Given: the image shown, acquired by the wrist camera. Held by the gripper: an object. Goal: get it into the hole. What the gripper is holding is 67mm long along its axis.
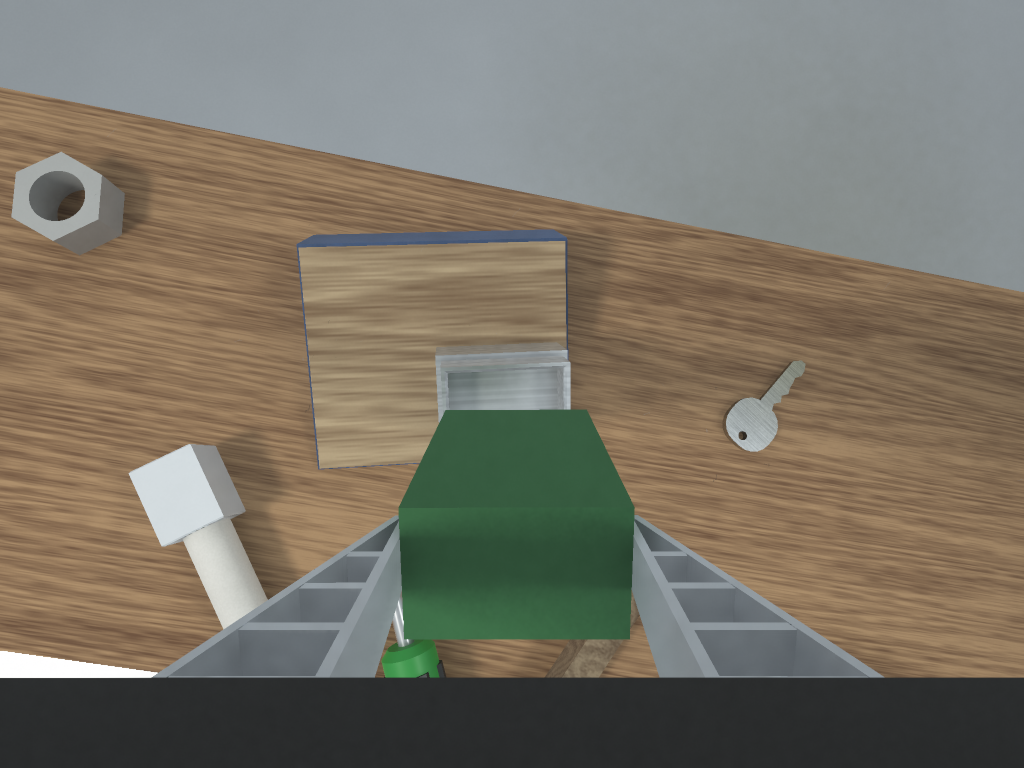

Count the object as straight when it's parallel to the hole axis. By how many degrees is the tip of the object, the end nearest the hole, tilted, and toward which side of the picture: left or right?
6.3° to the right

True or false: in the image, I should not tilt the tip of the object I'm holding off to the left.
False

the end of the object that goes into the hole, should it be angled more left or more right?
left

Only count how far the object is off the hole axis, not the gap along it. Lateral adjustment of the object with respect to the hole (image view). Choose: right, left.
Right

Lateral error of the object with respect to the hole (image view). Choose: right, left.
Left

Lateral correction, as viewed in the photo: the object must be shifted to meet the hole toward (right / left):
Right

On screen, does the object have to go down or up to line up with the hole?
Up

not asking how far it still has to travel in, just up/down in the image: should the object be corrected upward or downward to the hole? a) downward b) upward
b

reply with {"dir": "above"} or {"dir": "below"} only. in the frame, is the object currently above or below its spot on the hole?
{"dir": "below"}
